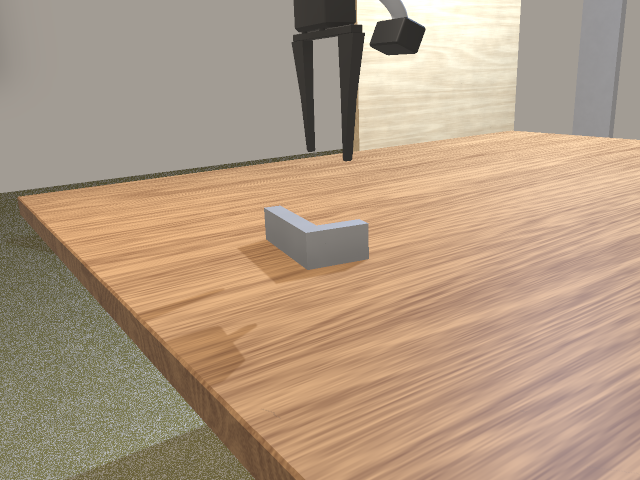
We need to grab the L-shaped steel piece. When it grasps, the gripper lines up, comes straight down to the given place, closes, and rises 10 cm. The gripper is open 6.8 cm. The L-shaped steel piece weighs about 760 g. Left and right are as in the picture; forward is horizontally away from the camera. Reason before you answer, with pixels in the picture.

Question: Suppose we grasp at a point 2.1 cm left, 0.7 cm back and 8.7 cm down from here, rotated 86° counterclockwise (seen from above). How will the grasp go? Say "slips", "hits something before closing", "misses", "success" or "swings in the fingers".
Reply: Open fingertips: (271, 259) and (342, 248)
Their height above the table: 1.1 cm
Way in: a finger hits the L-shaped steel piece at (340, 224).
Answer: hits something before closing
